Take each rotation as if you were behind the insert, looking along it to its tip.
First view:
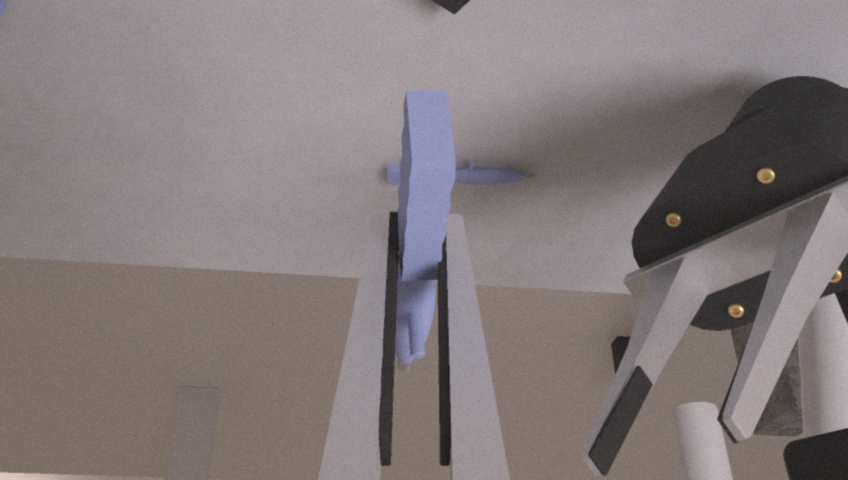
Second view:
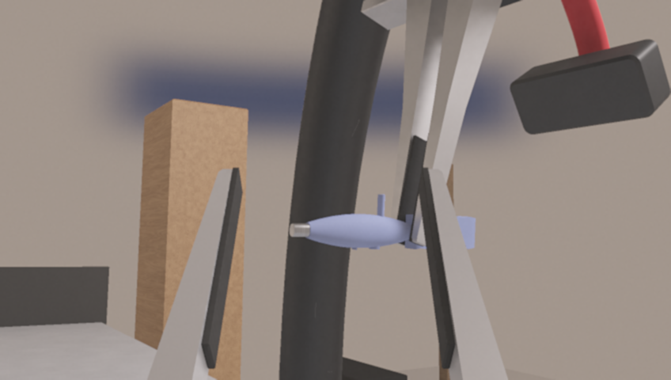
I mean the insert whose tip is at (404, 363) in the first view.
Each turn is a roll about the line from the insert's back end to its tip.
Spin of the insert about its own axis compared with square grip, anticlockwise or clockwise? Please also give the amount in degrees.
4 degrees anticlockwise
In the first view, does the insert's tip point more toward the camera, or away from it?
Away
